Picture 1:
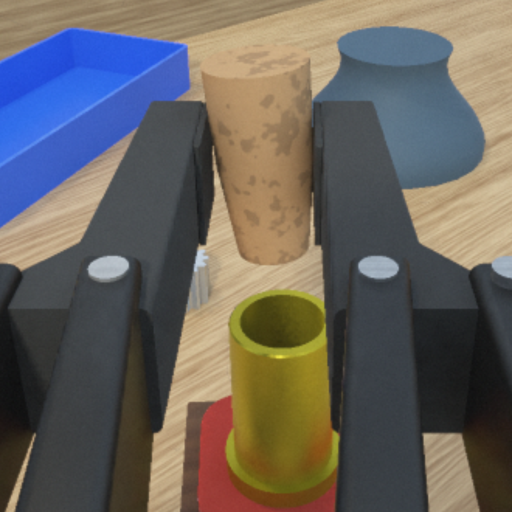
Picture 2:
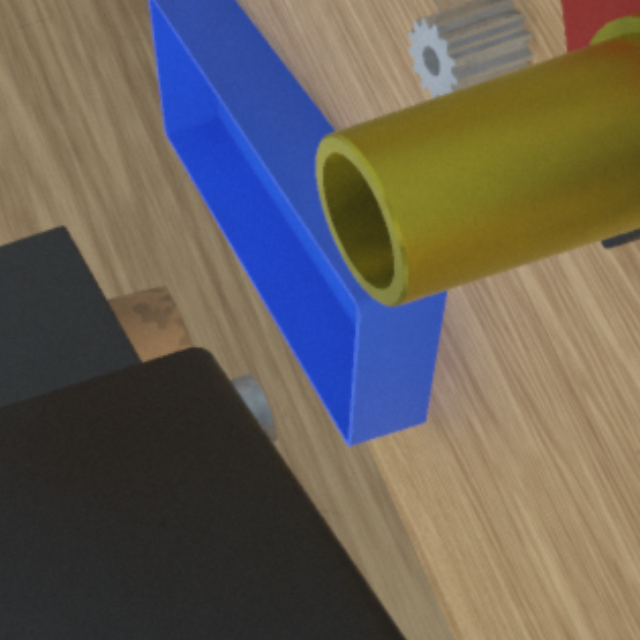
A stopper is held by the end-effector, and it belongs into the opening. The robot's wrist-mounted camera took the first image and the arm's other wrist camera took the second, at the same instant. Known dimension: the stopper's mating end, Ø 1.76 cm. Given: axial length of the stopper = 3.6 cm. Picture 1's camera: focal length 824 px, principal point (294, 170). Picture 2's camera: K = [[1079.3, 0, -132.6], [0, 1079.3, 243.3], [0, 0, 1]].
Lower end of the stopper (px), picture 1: (273, 246)
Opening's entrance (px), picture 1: (282, 320)
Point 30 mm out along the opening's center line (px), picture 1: (281, 199)
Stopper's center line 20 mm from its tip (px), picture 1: (264, 149)
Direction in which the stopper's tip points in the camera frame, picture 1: [0.08, 0.90, 0.42]
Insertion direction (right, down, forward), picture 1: [0.00, 0.88, 0.47]
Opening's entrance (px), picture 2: (356, 221)
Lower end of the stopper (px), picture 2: (186, 337)
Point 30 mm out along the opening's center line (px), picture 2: (127, 296)
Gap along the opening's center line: 26.3 mm
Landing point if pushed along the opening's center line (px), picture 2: (403, 266)
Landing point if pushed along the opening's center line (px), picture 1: (275, 355)
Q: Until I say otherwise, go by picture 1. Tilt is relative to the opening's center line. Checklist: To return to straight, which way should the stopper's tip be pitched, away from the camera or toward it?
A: The tip should be pitched 3.4° away from the camera.
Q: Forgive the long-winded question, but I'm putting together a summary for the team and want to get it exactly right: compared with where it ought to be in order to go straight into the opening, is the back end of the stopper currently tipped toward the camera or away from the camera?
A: Away
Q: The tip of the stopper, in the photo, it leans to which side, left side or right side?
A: right
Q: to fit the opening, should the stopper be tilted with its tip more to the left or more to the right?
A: left
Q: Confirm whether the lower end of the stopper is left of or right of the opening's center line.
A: Left
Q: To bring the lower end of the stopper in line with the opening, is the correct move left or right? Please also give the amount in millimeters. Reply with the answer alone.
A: 1.5 mm right
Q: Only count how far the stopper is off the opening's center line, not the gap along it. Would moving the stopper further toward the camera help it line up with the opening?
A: No
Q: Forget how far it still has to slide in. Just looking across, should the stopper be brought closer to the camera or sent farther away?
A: farther away
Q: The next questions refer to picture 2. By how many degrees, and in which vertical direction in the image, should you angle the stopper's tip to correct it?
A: 2.0° down
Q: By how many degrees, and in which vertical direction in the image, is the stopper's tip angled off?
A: 2.0° up
